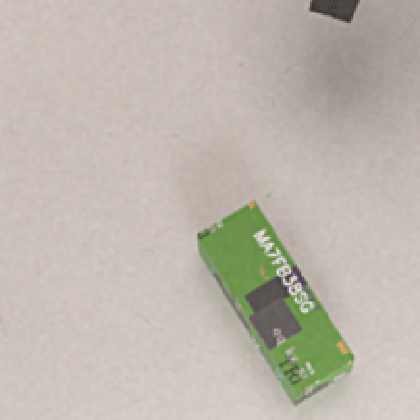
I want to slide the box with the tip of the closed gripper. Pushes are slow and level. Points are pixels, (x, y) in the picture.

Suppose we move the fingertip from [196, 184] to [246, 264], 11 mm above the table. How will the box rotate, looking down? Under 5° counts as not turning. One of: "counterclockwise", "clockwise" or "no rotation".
no rotation
